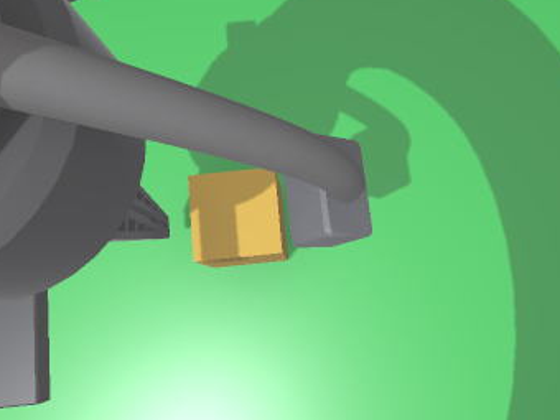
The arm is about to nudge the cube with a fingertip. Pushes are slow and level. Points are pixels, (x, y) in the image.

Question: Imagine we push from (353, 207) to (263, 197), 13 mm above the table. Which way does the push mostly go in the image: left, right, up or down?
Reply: left

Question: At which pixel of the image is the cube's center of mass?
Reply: (242, 221)

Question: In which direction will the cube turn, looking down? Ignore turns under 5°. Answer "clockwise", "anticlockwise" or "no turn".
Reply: anticlockwise
